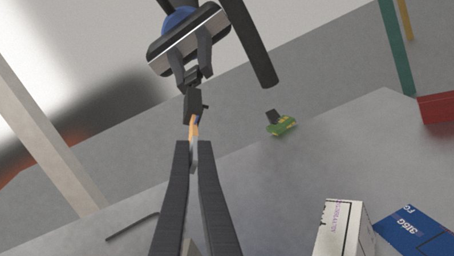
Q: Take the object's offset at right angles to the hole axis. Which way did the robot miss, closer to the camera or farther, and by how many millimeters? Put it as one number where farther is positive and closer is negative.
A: -1 mm
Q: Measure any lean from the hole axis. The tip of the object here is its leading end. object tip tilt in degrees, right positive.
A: -2
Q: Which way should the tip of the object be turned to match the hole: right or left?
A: Right
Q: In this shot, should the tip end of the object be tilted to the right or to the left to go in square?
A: It should be tilted to the right.
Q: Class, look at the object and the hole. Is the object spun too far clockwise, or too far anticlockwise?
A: anticlockwise
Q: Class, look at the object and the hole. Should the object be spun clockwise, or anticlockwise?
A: clockwise
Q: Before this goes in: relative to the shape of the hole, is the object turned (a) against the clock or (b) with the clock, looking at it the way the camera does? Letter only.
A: a
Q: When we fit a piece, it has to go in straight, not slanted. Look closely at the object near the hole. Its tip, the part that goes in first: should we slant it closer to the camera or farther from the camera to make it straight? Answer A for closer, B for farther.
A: B
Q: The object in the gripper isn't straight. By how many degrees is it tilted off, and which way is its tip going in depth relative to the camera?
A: 2°, tip toward the camera
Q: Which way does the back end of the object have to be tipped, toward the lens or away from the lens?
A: Toward the lens
